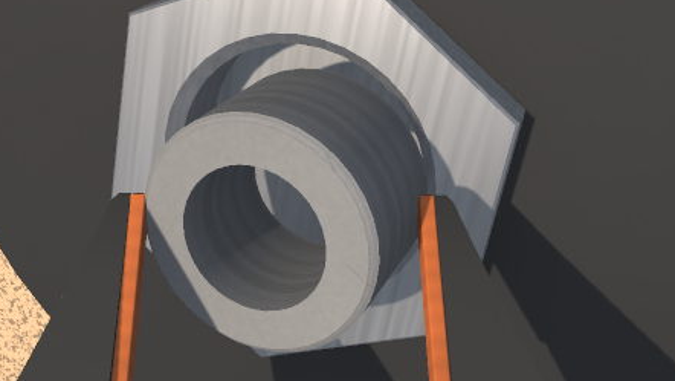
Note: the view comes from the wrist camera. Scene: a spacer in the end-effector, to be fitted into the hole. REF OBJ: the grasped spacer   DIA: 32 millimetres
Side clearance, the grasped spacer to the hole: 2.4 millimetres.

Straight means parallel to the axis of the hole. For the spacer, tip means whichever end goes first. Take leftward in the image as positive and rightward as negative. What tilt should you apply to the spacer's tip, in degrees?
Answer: 4°

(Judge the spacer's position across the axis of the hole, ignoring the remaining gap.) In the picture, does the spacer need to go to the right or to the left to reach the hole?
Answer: It needs to go to the left.

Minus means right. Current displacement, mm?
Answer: -4 mm

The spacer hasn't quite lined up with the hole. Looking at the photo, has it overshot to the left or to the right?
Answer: It has overshot to the right.
